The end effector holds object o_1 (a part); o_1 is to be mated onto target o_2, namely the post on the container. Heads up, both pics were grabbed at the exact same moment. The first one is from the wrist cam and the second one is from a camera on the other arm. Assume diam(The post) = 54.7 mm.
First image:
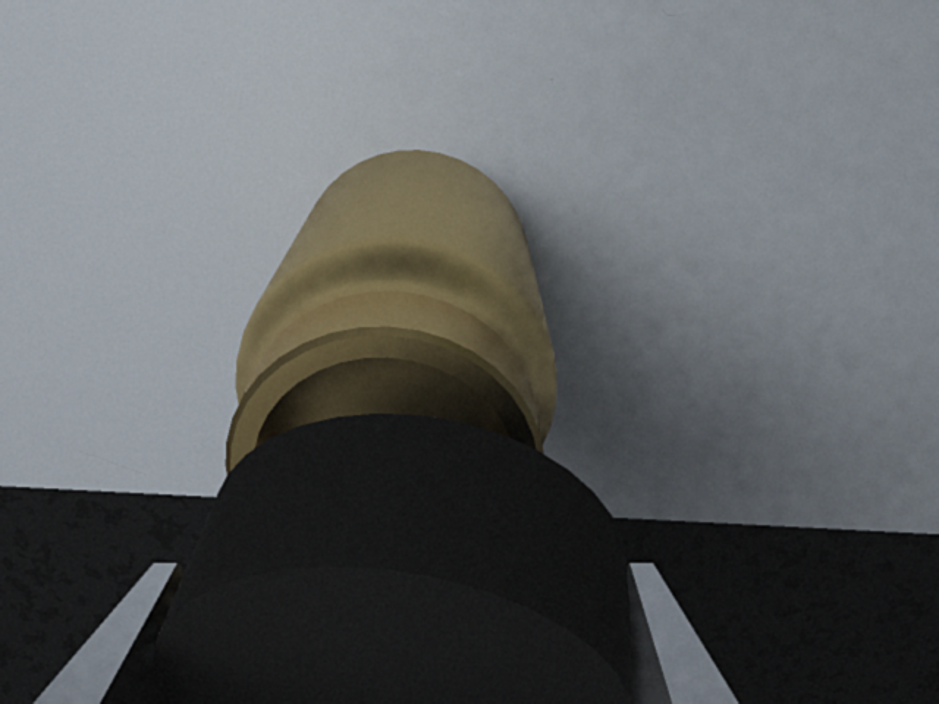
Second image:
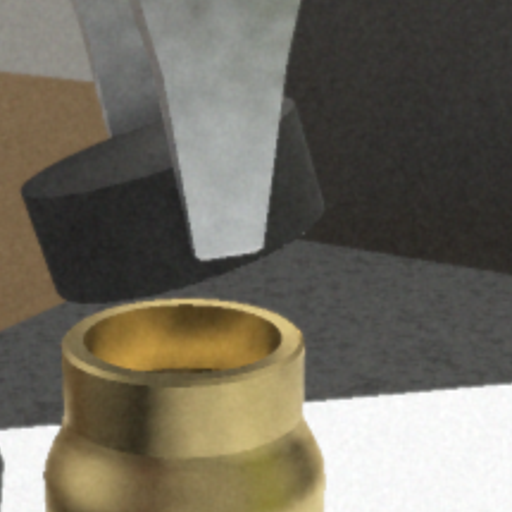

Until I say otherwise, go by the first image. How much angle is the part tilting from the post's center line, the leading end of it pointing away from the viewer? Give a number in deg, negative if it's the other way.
-16.6
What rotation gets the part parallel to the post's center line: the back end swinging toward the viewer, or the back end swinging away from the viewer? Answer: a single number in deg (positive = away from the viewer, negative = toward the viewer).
-16.6
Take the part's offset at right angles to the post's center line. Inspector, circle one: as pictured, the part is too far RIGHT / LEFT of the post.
Right
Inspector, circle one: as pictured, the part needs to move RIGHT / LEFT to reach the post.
Left
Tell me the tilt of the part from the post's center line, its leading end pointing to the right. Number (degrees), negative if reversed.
4.5
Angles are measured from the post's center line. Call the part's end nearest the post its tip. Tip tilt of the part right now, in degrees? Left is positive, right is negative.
-4.5°
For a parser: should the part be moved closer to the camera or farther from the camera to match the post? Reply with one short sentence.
It should be moved farther from the camera.
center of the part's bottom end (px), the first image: (417, 559)
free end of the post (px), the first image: (385, 476)
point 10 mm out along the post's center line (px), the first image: (380, 510)
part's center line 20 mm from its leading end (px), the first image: (395, 687)
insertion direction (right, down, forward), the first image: [-0.01, -0.42, 0.91]
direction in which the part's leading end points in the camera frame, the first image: [0.10, -0.65, 0.76]
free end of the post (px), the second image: (183, 336)
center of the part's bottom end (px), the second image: (190, 247)
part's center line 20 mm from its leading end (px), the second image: (161, 159)
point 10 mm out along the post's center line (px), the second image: (182, 294)
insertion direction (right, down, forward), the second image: [0.00, 0.94, 0.35]
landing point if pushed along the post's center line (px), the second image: (191, 346)
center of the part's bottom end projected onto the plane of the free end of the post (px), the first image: (423, 475)
